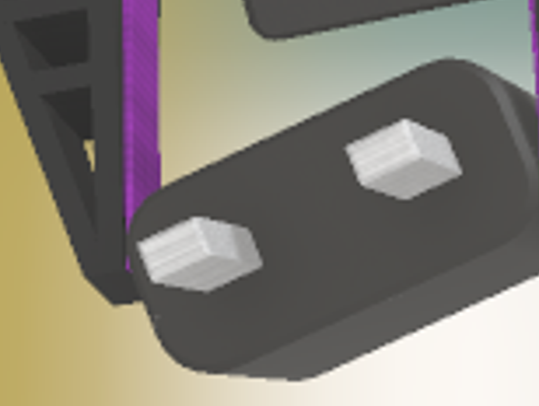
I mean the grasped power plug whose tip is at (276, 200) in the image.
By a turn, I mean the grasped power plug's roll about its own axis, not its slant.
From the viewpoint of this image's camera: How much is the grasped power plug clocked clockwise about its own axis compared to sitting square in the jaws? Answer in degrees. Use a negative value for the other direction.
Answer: -15

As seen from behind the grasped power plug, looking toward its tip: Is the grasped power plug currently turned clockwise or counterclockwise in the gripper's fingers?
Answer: Clockwise

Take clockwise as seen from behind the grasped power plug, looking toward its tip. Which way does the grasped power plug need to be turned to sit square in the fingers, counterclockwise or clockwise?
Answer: Counterclockwise
